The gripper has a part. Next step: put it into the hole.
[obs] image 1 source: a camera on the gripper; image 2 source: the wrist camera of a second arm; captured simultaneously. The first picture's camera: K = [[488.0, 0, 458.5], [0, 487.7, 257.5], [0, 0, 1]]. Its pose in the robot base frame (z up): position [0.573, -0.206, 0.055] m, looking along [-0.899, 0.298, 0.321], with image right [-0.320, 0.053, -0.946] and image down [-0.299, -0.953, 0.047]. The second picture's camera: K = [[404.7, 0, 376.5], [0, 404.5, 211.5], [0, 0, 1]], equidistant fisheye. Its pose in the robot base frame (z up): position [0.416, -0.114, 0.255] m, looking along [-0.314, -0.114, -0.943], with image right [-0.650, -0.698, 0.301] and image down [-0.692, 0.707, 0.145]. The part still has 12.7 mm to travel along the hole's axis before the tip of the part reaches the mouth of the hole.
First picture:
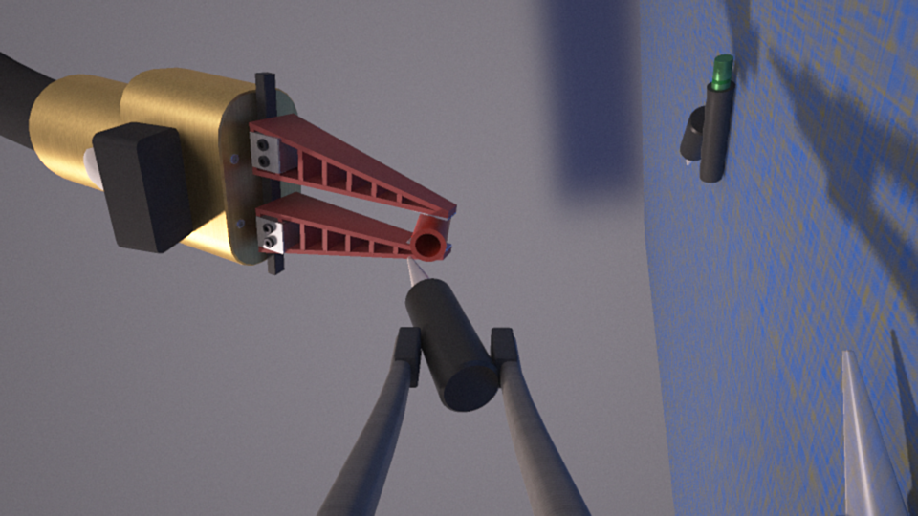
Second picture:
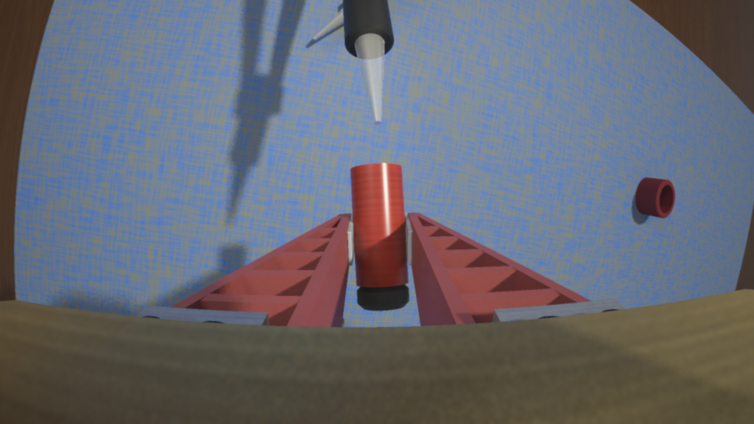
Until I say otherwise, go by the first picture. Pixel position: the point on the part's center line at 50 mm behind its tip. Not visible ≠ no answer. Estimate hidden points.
(439, 321)

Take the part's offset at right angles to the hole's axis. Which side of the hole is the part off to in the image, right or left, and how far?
Left, 6 mm

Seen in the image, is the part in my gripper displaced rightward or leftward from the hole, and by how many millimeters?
Leftward, 6 mm

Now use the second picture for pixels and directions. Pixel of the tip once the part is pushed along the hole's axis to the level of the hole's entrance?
(380, 164)

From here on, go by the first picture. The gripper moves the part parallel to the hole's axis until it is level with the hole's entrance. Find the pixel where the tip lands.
(413, 246)

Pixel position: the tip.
(409, 258)

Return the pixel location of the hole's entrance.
(427, 245)

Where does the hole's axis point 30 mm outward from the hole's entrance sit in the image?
(419, 276)

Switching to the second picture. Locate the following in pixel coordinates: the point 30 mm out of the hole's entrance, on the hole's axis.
(371, 78)

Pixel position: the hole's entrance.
(376, 168)

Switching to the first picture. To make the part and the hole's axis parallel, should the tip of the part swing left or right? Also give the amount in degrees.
Right, 18°

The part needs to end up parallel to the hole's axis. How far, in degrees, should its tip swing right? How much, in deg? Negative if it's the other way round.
18

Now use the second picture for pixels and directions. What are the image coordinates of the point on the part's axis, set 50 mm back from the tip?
(366, 17)

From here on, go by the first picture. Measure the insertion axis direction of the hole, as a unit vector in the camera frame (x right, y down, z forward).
[0.05, -0.42, 0.91]

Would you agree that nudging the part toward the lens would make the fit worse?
No

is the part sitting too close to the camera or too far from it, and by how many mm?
too far from the camera, 2 mm

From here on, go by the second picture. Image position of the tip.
(377, 122)

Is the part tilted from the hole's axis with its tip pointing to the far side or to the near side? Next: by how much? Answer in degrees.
Near side, 19°

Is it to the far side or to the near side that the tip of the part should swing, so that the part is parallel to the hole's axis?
Far side
